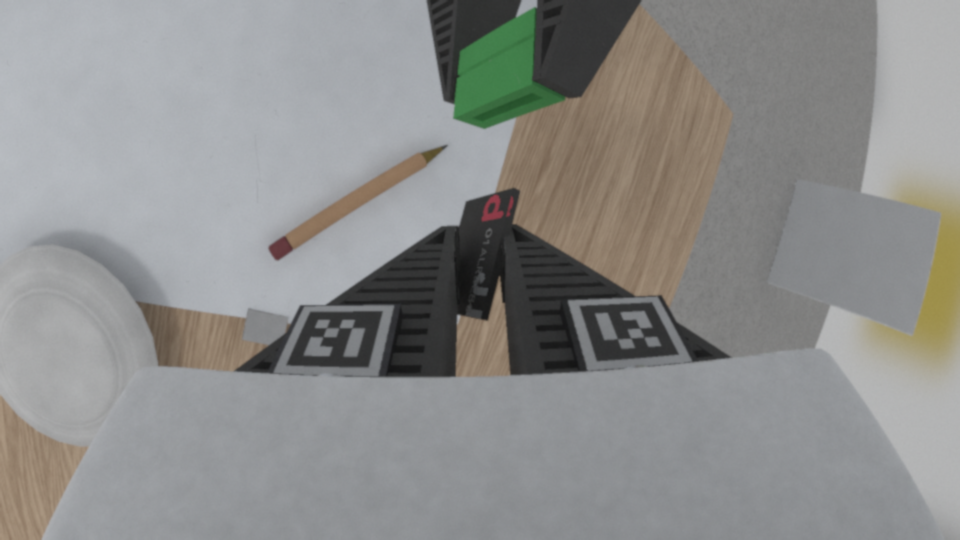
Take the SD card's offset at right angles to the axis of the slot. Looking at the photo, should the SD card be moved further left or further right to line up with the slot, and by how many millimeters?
Further right, 2.1 mm

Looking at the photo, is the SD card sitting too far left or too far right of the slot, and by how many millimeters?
Too far left, 2.1 mm

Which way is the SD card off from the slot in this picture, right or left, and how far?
Left, 2.1 mm

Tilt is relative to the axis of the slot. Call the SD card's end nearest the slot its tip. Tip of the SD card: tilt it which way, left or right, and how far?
10° to the left

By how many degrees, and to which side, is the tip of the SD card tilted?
10° to the right

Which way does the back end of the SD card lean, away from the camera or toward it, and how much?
Toward the camera, 6 degrees.

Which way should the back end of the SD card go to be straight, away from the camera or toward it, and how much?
Away from the camera, 6 degrees.

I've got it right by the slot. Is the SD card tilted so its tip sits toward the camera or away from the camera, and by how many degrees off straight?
Tip away from the camera, 6°
